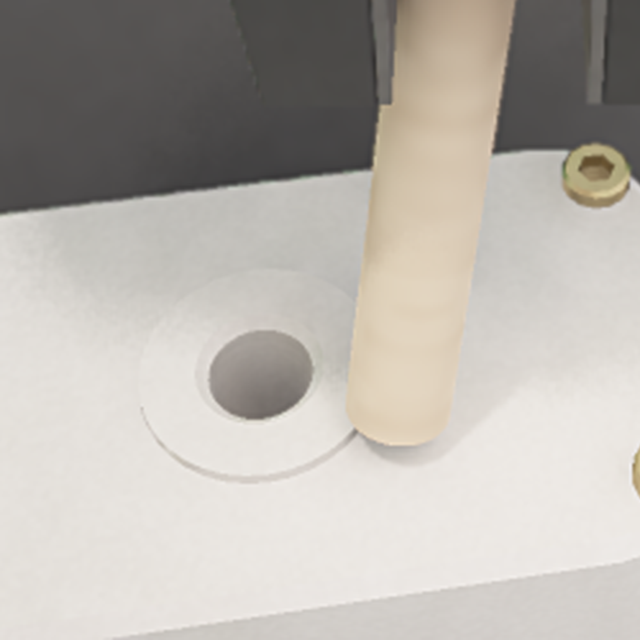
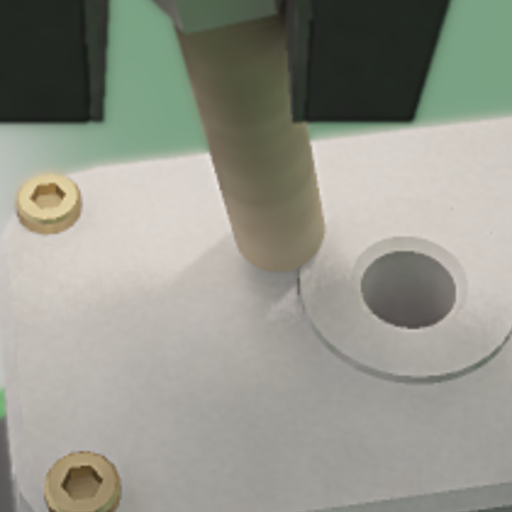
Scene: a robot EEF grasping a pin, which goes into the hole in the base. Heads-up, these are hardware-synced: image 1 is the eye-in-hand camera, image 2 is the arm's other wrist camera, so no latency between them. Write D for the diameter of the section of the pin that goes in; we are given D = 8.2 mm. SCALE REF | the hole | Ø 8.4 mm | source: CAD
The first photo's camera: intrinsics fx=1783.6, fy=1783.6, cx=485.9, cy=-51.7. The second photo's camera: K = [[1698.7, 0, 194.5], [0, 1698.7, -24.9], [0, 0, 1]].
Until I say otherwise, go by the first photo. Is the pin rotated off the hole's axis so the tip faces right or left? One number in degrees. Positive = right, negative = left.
-10

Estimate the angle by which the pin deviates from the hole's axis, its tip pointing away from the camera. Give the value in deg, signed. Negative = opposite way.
-13

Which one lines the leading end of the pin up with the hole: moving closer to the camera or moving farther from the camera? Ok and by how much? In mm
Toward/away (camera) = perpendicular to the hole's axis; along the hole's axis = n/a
6.6 mm farther

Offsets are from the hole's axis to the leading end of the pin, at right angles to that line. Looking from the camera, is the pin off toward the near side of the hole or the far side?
Near side
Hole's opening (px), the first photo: [259, 367]
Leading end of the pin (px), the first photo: [397, 411]
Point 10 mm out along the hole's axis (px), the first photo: [247, 292]
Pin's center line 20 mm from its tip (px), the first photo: [426, 203]
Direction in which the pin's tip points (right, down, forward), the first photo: [-0.13, 0.87, 0.47]
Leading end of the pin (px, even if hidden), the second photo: [279, 230]
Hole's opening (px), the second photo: [409, 282]
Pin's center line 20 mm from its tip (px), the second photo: [256, 130]
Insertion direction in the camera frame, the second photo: [0.00, 0.73, 0.68]
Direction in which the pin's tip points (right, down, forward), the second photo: [0.13, 0.53, 0.84]
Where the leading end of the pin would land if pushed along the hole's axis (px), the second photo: [279, 239]
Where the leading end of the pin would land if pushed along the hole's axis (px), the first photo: [398, 420]

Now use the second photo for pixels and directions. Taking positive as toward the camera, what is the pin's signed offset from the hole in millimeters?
-3.3 mm

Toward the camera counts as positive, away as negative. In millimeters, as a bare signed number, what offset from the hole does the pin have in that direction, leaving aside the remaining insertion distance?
-3.3

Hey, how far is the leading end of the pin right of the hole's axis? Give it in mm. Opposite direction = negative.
-11.8

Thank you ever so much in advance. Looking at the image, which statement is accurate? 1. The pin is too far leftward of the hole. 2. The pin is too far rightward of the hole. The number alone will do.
1
